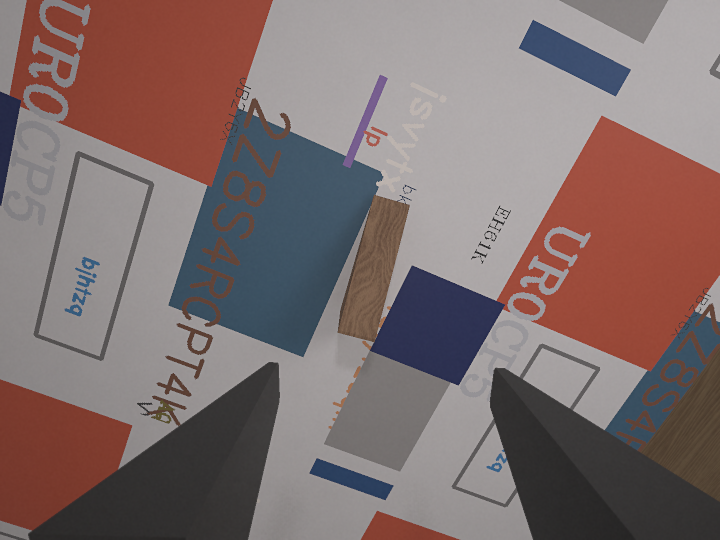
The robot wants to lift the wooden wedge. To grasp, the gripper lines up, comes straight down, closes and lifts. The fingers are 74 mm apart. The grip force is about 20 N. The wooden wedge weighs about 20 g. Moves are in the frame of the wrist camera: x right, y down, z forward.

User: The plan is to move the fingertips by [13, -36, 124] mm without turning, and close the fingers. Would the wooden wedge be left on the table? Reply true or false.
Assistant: false

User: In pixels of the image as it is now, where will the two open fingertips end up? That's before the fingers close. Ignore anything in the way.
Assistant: [336, 274] and [456, 277]

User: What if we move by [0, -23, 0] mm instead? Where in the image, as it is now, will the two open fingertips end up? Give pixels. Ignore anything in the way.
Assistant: [279, 315] and [491, 320]

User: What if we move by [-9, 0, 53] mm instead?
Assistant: [279, 353] and [439, 357]

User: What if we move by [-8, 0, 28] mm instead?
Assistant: [272, 364] and [453, 368]

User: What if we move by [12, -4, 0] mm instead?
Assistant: [314, 368] and [526, 373]

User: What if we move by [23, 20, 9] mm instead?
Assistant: [345, 429] and [546, 434]

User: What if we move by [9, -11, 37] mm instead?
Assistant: [315, 335] and [488, 339]

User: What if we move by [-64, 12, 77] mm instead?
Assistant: [180, 368] and [324, 371]

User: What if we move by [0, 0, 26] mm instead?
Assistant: [290, 365] and [473, 369]
